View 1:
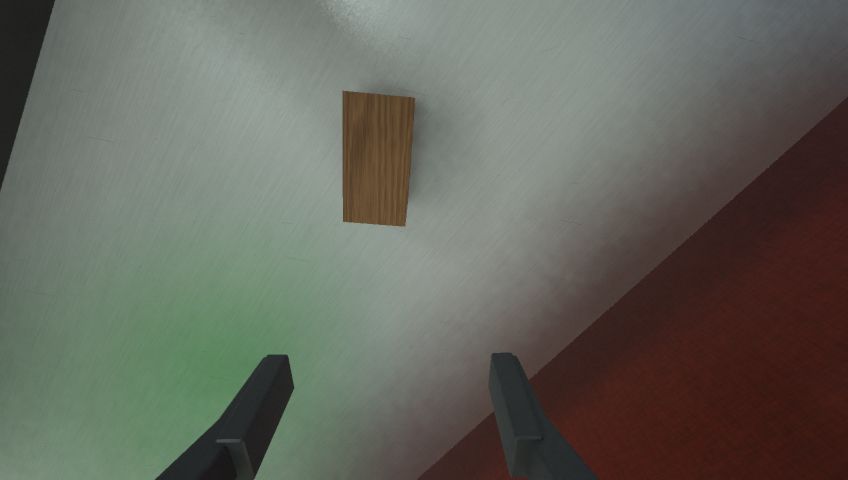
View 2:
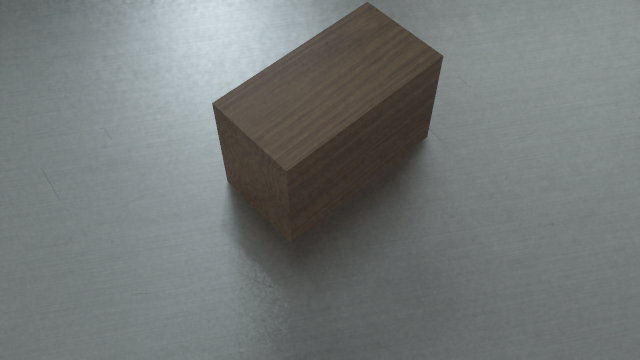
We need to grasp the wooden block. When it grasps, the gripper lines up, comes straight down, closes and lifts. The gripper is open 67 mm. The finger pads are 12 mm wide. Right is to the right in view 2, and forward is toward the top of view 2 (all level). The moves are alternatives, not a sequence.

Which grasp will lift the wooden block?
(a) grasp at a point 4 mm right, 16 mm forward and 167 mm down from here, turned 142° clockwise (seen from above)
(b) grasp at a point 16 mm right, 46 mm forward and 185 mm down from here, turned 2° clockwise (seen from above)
(b)
